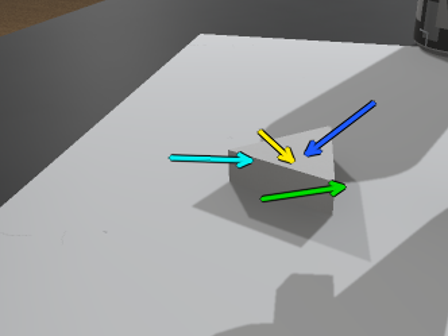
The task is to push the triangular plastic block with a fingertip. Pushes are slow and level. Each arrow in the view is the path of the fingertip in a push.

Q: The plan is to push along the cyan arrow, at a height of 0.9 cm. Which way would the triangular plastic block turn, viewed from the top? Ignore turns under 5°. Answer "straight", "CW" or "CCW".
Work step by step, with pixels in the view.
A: The push goes from (171, 157) to (249, 160).
In the view, it goes mostly right.
The center of mass is at (297, 166).
The push's line passes through the center of mass.
Pushing right, through the center of mass, slides it with almost no turn.
Answer: straight
